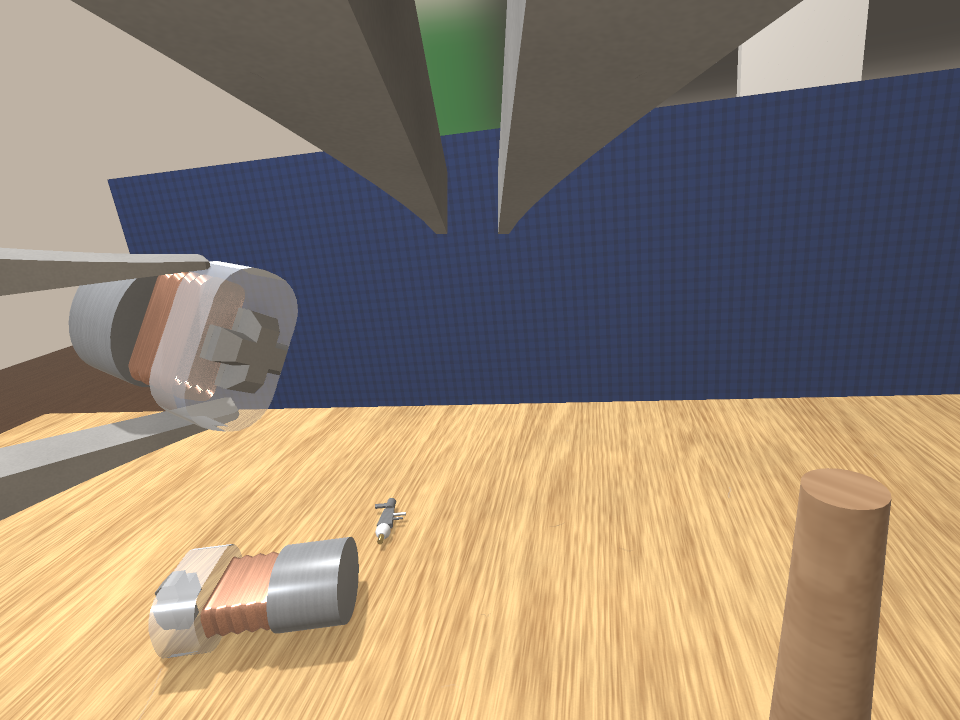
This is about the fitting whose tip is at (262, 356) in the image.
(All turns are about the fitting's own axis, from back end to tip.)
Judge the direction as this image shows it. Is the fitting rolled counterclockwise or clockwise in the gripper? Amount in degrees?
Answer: 30 degrees clockwise

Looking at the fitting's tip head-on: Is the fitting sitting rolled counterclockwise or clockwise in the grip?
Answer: Clockwise

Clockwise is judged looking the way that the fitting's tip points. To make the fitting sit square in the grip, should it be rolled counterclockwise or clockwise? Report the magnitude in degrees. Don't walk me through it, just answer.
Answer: 30 degrees clockwise

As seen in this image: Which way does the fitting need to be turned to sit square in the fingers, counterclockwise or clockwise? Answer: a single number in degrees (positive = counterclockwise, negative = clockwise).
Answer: 30
